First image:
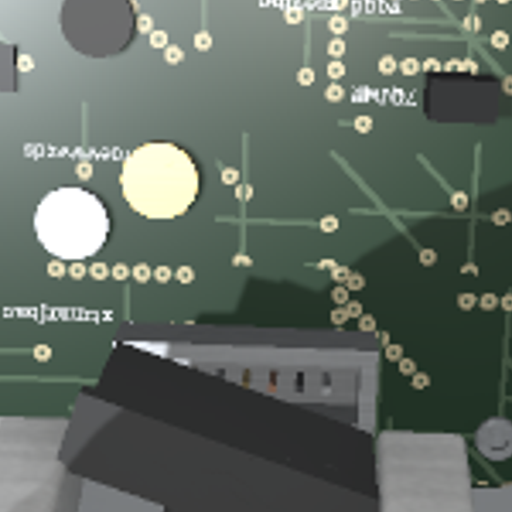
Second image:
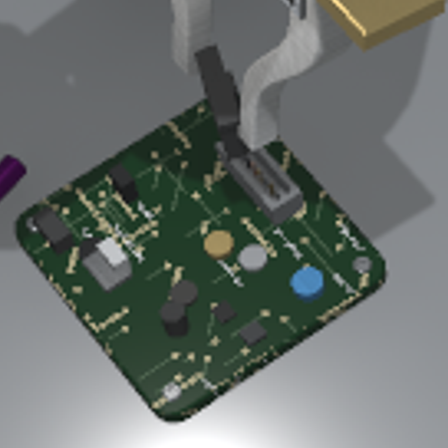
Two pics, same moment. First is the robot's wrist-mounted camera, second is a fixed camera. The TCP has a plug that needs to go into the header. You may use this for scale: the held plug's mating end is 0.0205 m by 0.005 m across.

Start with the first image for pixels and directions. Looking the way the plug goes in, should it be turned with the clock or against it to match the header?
Against it
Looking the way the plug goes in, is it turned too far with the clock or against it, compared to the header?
With it
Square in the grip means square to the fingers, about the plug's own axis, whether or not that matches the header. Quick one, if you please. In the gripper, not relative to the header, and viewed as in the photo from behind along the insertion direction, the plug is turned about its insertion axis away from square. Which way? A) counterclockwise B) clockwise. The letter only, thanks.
B
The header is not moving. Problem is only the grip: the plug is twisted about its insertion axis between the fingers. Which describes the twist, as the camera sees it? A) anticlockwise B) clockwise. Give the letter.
B
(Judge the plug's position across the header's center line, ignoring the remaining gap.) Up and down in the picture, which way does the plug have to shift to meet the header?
Down
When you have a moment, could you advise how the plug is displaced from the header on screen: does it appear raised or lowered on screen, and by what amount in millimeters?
Raised, 5.1 mm
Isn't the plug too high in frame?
Yes
